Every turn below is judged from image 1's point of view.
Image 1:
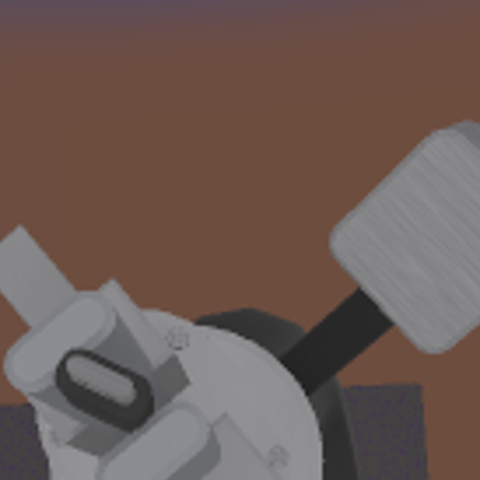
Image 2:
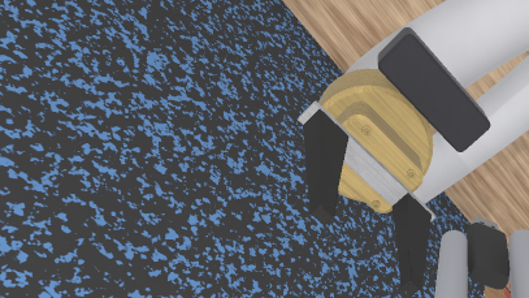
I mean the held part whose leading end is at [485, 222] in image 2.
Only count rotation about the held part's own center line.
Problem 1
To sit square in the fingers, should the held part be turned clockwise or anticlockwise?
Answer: Clockwise
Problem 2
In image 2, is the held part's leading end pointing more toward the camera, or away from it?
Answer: Away
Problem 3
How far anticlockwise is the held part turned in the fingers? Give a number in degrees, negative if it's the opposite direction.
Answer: 25
